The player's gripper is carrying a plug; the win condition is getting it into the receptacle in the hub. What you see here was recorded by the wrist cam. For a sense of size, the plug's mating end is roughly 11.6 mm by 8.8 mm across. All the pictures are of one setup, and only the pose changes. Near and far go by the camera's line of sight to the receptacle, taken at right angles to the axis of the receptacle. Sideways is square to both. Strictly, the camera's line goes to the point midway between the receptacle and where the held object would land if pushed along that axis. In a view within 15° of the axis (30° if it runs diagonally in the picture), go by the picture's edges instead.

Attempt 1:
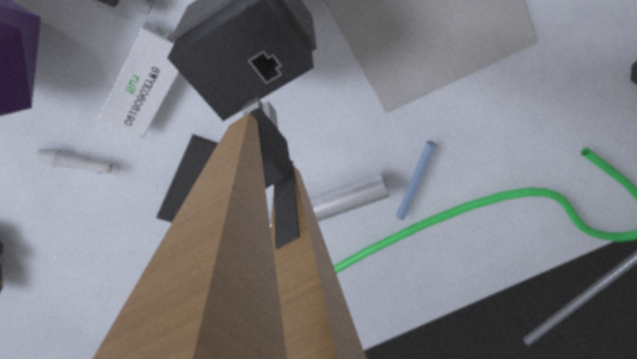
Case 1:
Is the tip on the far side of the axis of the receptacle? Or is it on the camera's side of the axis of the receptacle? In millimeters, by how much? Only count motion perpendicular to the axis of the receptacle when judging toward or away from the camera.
far side, 3.8 mm
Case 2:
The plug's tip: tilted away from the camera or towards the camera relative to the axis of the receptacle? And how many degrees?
away, 5.5 degrees
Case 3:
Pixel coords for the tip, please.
(259, 113)
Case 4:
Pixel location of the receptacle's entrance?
(265, 67)
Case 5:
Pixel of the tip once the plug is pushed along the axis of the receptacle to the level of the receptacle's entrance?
(262, 75)
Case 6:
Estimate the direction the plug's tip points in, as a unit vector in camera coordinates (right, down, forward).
[-0.15, -0.42, 0.89]
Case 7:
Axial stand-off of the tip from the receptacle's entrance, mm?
29.7 mm

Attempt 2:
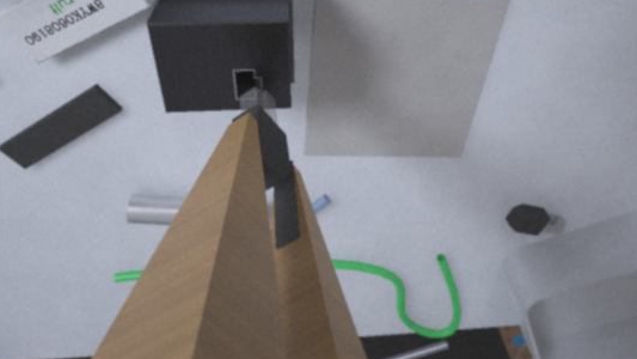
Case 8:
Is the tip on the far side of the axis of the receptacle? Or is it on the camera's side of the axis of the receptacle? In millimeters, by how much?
far side, 2.6 mm
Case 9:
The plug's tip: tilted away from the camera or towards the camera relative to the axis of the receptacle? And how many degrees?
towards, 0.1 degrees
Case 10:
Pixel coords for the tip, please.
(257, 102)
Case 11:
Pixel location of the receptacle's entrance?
(245, 84)
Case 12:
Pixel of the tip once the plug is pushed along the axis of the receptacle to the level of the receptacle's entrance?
(258, 91)
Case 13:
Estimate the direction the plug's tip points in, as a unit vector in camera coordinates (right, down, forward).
[-0.15, -0.57, 0.81]
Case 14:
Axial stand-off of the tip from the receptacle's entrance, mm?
6.6 mm

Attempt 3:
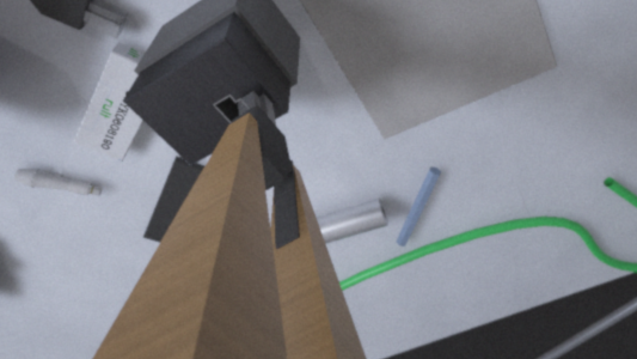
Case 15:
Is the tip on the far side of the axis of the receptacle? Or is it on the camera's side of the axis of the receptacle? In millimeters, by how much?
camera's side, 5.2 mm
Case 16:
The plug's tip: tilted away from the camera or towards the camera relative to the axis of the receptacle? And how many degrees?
away, 5.1 degrees
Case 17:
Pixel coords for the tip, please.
(255, 106)
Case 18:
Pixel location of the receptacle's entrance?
(232, 111)
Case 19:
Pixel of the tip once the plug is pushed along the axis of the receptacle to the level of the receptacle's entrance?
(255, 104)
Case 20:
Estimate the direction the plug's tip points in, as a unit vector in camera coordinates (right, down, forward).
[-0.19, -0.51, 0.84]
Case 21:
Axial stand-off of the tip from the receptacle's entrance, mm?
1.2 mm

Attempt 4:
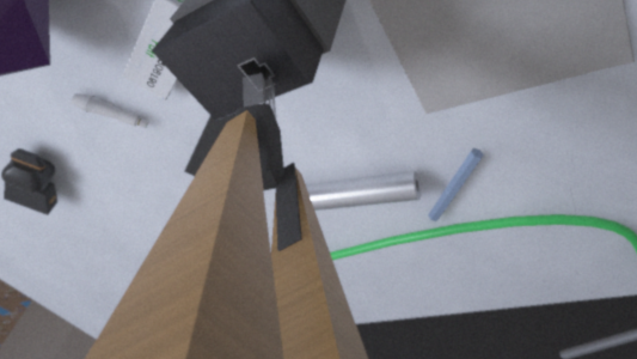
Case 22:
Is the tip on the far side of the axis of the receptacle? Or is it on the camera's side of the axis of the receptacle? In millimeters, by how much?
far side, 0.1 mm
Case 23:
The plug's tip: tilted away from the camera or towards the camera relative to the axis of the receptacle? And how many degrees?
towards, 2.2 degrees
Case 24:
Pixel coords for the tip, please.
(256, 85)
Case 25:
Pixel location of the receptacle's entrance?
(256, 75)
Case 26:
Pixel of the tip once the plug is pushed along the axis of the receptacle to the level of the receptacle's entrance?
(260, 77)
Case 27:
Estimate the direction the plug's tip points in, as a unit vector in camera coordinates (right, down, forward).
[-0.13, -0.77, 0.62]
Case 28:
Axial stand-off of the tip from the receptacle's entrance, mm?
4.8 mm

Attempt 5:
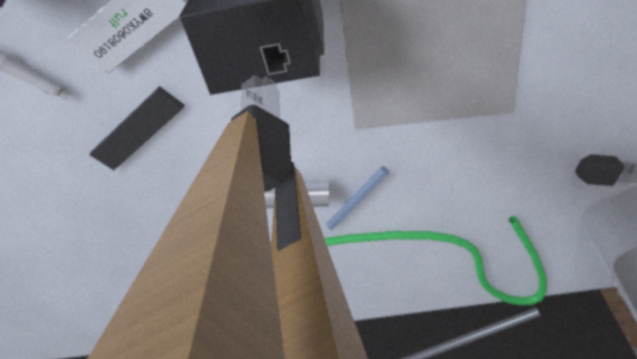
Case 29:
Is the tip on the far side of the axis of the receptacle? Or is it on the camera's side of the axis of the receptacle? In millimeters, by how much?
camera's side, 3.0 mm
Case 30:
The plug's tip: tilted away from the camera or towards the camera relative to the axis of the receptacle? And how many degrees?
towards, 15.1 degrees
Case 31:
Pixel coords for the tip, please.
(260, 87)
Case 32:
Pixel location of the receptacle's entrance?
(273, 59)
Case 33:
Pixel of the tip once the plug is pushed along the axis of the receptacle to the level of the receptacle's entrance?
(267, 51)
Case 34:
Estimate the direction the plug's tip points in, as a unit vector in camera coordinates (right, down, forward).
[-0.09, -0.76, 0.64]
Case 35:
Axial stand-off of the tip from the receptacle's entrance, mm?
26.5 mm

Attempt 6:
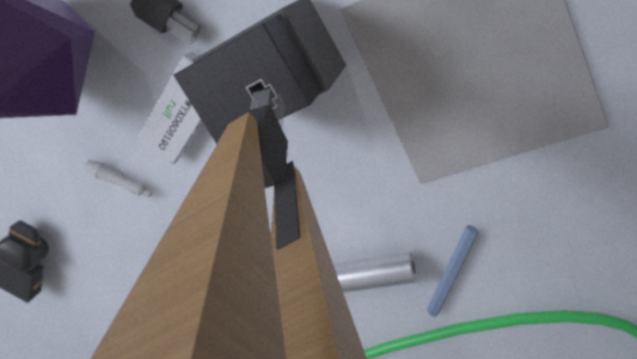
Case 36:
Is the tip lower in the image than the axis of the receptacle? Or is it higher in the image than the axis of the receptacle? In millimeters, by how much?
higher, 4.4 mm
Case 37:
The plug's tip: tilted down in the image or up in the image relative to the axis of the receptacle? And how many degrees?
up, 14.0 degrees
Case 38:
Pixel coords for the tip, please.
(268, 103)
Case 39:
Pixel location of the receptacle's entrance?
(261, 97)
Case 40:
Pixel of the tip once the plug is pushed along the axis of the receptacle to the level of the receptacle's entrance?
(283, 88)
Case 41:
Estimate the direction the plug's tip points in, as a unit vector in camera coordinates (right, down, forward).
[-0.01, -0.55, 0.83]
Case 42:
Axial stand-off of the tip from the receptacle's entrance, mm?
17.6 mm

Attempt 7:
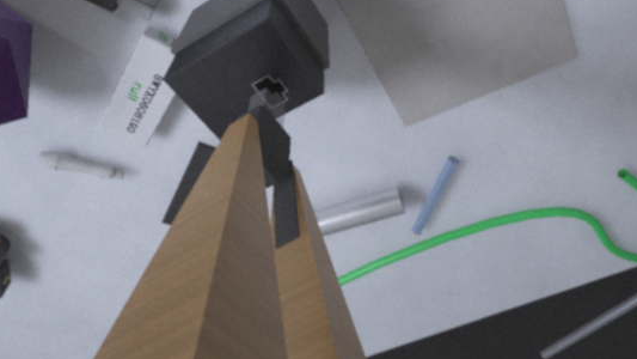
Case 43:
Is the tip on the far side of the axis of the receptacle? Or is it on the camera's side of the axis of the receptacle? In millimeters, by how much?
0.0 mm
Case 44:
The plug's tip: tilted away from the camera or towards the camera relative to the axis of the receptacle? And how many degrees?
0.0 degrees
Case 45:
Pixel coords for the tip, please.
(268, 103)
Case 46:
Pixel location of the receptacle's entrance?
(270, 92)
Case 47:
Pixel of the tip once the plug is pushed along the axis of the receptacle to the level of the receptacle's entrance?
(270, 92)
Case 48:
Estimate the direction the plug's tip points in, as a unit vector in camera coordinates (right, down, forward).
[-0.01, -0.55, 0.83]
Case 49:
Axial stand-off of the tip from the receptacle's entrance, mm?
7.4 mm
